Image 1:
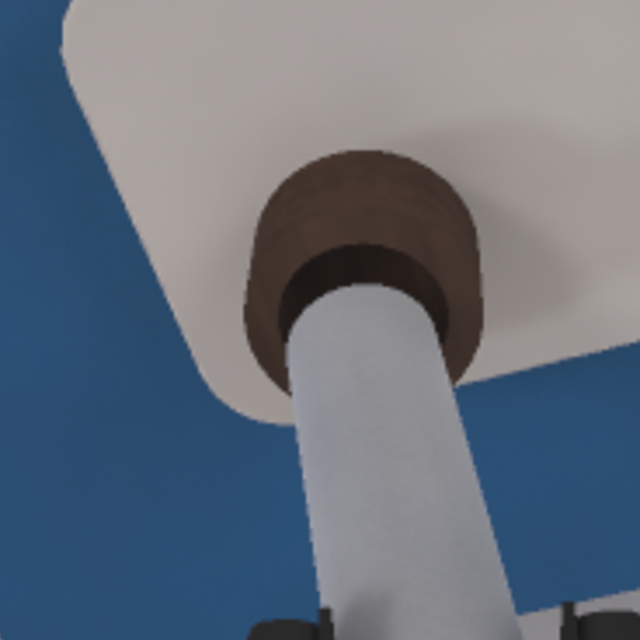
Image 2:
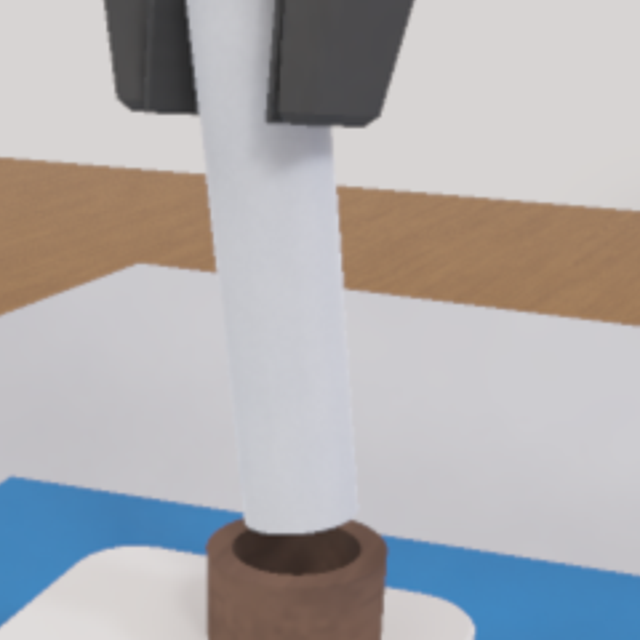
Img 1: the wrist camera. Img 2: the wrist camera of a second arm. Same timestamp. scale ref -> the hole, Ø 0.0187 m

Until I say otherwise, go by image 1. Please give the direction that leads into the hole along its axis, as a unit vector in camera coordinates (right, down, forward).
[0.00, -0.63, 0.77]

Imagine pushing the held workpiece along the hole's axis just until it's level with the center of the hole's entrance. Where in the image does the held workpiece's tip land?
[363, 327]

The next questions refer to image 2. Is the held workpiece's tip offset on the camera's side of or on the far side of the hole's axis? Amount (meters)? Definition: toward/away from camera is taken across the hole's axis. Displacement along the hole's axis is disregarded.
0.0007 m to the far side

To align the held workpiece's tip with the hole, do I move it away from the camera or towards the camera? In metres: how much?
0.0007 m towards

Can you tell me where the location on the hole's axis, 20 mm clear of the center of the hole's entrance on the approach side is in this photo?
[299, 412]

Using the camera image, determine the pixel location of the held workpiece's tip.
[301, 513]

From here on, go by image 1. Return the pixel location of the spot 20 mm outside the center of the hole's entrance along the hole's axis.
[359, 426]

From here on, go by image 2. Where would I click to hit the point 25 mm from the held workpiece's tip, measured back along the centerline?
[285, 336]

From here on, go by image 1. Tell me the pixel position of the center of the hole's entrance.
[363, 320]

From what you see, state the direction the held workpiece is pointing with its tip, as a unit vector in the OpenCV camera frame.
[-0.13, -0.62, 0.77]

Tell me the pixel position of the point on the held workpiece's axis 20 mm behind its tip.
[385, 461]

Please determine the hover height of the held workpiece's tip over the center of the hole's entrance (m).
0.0049

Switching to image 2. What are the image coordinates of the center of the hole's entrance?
[296, 547]

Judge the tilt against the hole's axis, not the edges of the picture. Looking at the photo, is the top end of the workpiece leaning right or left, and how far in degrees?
Left, 6°

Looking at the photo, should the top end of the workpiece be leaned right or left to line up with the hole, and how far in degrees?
Right, 6°

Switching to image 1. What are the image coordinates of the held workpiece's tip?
[362, 351]

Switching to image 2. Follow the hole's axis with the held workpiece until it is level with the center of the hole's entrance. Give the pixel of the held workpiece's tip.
[300, 545]

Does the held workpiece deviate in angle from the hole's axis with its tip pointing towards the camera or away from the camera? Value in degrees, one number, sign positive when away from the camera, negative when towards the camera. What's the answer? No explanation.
-4
